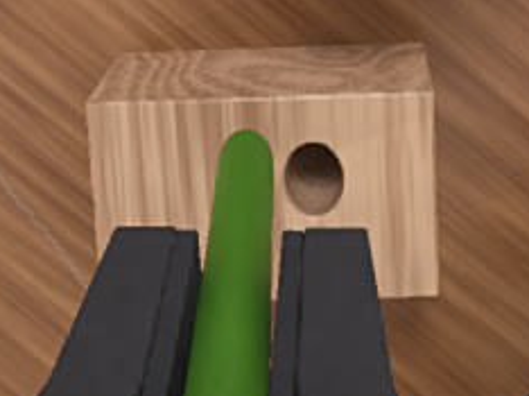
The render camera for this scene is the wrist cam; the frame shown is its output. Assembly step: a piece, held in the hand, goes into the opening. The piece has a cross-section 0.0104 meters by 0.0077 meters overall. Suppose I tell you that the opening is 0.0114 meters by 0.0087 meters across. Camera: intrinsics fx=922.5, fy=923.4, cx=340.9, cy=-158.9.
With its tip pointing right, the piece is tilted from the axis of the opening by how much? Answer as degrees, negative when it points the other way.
-4
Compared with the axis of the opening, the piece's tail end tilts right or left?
right
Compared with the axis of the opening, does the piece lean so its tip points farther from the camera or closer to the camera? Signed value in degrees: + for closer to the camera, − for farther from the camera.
-1
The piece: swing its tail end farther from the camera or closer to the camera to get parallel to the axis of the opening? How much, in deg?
farther, 1 deg
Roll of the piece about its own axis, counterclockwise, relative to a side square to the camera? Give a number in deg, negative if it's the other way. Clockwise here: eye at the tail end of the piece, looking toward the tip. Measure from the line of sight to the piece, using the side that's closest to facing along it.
5
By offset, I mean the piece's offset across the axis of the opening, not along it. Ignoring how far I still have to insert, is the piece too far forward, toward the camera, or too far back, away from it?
It's too far forward.
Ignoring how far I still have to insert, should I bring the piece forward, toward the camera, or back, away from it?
I should bring it back.
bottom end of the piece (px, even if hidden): (246, 162)
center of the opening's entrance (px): (313, 180)
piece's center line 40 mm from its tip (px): (230, 356)
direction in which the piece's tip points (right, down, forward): [-0.06, -0.12, 0.99]
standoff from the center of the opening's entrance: 4.7 mm
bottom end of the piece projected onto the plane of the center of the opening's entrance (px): (249, 147)
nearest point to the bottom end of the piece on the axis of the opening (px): (312, 197)
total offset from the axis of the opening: 10.6 mm
